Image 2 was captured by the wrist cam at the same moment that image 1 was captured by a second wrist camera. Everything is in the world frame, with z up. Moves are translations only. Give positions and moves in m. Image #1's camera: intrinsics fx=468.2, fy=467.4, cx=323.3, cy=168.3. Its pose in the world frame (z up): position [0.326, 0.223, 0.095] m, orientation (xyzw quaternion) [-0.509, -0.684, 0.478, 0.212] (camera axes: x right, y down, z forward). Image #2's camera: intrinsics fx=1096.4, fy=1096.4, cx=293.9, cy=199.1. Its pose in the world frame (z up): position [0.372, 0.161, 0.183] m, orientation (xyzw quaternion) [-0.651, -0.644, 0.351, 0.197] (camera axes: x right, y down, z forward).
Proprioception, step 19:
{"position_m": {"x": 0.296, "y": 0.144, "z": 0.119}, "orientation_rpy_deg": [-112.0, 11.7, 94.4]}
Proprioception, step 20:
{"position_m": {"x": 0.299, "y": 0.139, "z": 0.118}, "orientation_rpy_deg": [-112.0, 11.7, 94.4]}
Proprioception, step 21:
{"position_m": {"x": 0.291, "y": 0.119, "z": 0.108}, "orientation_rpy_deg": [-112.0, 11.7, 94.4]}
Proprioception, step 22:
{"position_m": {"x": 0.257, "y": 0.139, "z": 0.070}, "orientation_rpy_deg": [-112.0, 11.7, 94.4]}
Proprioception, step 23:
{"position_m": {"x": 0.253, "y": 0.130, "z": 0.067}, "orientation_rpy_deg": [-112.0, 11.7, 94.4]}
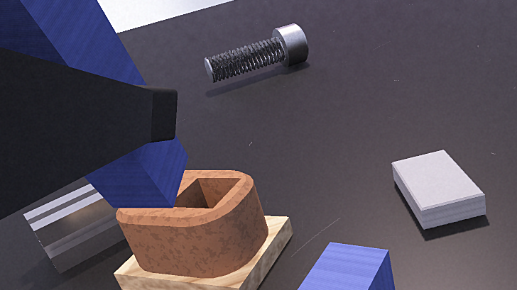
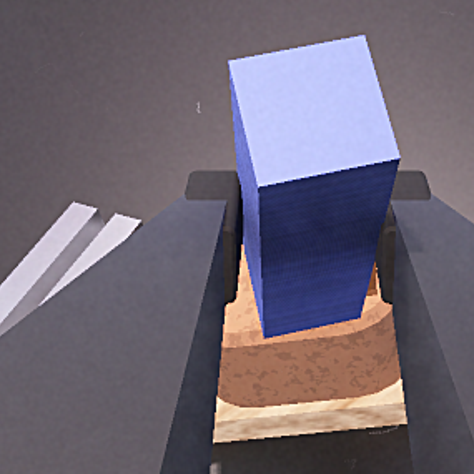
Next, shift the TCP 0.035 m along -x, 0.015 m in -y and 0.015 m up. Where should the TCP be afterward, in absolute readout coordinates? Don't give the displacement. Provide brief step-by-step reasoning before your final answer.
Now at {"x": 0.253, "y": 0.130, "z": 0.067}
Move by {"x": -0.035, "y": -0.015, "z": 0.015}
x: 0.253 - 0.035 = 0.218
y: 0.130 - 0.015 = 0.115
z: 0.067 + 0.015 = 0.082
=> {"x": 0.218, "y": 0.115, "z": 0.082}
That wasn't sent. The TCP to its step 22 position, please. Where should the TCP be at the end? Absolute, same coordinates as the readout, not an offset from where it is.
{"x": 0.257, "y": 0.139, "z": 0.070}
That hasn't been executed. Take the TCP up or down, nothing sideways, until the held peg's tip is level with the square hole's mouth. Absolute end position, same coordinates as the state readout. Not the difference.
{"x": 0.253, "y": 0.130, "z": 0.054}
